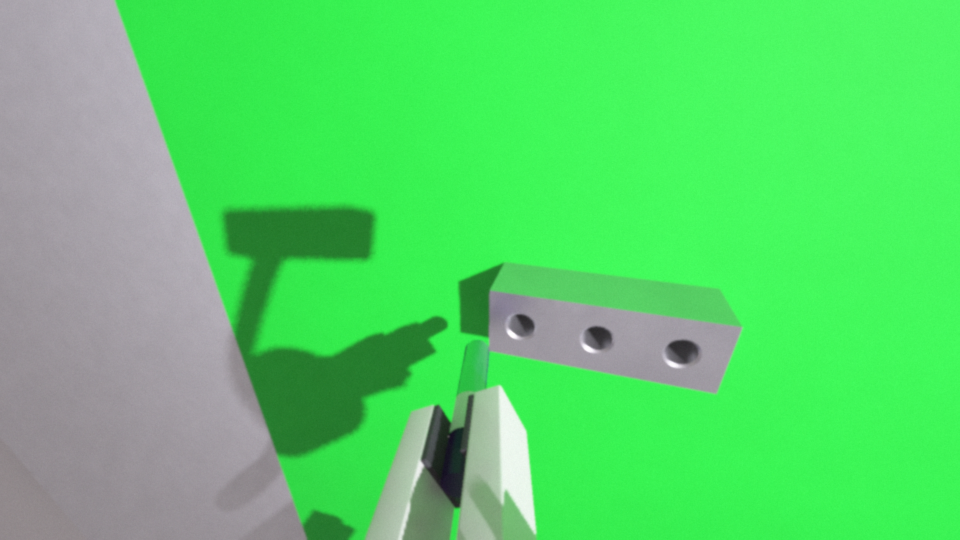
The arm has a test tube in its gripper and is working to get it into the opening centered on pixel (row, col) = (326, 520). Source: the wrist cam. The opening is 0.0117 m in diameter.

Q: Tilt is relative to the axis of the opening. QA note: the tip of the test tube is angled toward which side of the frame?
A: Left
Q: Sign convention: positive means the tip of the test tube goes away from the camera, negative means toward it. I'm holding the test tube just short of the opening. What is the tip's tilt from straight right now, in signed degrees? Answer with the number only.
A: 4.7
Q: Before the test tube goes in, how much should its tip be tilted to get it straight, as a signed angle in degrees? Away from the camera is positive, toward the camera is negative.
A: -4.7°
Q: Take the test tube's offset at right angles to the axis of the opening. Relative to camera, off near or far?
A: Far
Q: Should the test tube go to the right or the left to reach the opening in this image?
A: The right
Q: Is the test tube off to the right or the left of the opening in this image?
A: The left
